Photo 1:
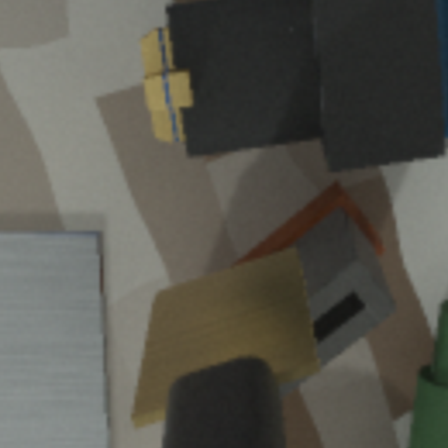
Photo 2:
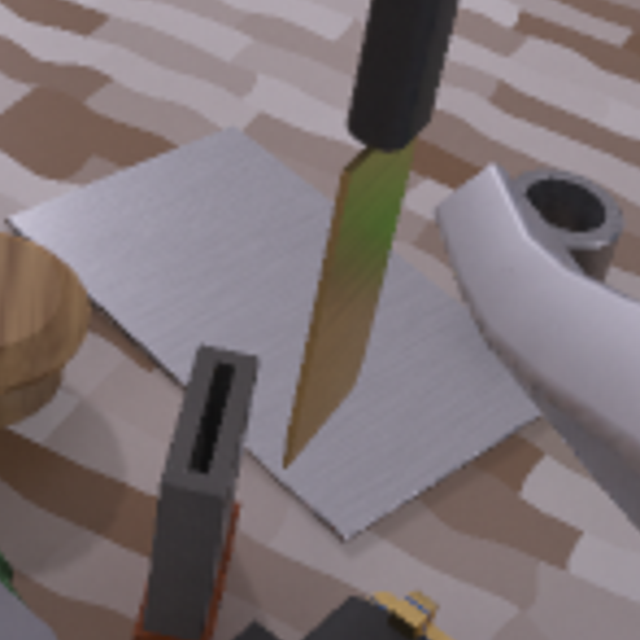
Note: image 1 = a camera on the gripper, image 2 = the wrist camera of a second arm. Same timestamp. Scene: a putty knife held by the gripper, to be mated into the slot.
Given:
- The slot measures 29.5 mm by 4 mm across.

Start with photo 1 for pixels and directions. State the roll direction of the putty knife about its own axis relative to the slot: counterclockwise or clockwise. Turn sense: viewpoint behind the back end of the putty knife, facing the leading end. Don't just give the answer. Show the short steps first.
Across its leading end, its midline runs from (157,293) to (296,248)
Matched to the slot, that would run from (171,316) to (284,224)
So it's rolled about 22° clockwise
=> Clockwise

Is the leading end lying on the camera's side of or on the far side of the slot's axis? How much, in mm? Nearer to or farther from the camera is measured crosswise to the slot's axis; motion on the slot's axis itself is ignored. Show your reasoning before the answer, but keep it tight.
Photo 1: leading end at (226,271), slot at (297,347)
Photo 2: leading end at (319,426), slot at (212,416)
Let g be the gap along the axis, d the offset away from photo 1's camera, and s the offset to the right in photo 1
s ≈ -12.2 mm
In photo 1 it looks -15.5 mm out along the axis: 0.3 g + 0.95 d + 0.07 s = -15.5
In photo 2 it looks 1.3 mm out along the axis: 0.7 g + 0.45 d - 0.56 s = 1.3
Solving: g = 2.5 mm, d = -16.2 mm
=> 16.2 mm to the camera's side

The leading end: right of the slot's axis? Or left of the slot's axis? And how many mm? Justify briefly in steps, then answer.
Leading end at (226,271), slot at (297,347)
Gap along the axis ≈ 2.6 mm
Pushed straight in, it lands at (226,267)
Its miss has a component of 65.2 px left
Scale that way ≈ 5.35 px/mm
Offset = 65.2 / 5.35 = 12.2 mm
=> 12.2 mm left

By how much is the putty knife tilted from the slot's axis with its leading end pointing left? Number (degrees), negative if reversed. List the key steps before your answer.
Leading end at (226,271)
50 mm back along its center line: (225,355)
If it were straight, that would be at (225,355)
The difference has a component of 0.0 px left
At about 6.63 px/mm, that's 0.0 / 6.63 = 0.0 mm
Its back end leans asin(0.0 / 50) = 0° that way
=> 0
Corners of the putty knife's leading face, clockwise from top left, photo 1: (157,291), (296,246), (297,250), (158,295)
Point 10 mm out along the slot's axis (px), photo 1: (300,363)
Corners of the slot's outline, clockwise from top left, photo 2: (216,361), (236,365), (208,474), (187,470)
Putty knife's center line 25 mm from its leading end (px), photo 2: (341,329)
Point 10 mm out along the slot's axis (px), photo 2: (218,378)
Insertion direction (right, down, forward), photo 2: [-0.12, 0.69, 0.71]
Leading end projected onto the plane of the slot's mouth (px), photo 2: (317,435)
